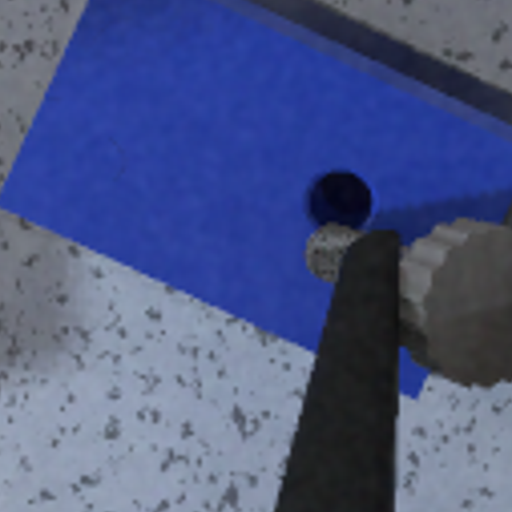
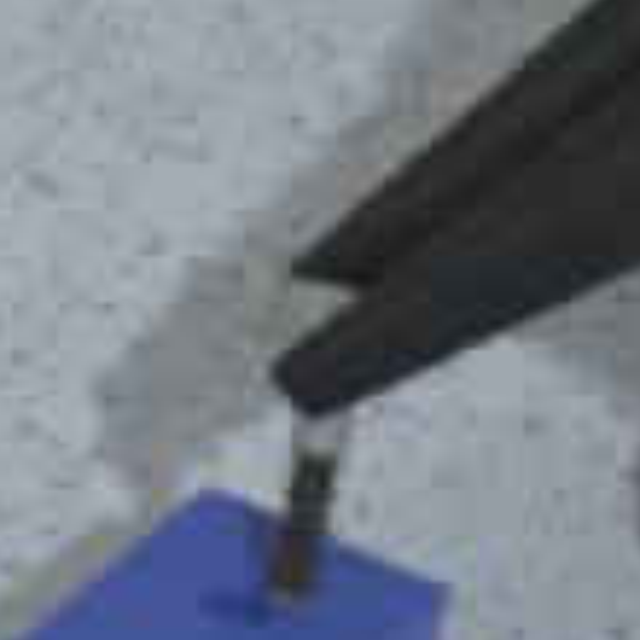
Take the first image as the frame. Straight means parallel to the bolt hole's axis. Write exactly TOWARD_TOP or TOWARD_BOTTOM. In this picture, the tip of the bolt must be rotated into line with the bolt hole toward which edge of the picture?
TOWARD_BOTTOM
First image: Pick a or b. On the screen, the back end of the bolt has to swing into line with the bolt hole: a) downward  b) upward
b
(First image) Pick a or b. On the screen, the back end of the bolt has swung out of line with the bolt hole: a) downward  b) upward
a
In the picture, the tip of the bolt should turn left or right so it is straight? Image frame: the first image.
right
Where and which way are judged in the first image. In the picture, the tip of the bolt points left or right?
left
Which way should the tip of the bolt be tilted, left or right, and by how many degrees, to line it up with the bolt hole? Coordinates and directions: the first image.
Right, 31 degrees
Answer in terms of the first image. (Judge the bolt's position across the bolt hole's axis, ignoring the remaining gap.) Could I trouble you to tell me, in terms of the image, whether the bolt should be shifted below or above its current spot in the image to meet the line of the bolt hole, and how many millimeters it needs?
Above, 3.2 mm
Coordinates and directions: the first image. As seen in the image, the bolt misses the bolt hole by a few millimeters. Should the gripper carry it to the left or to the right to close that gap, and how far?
To the right, 0.7 mm
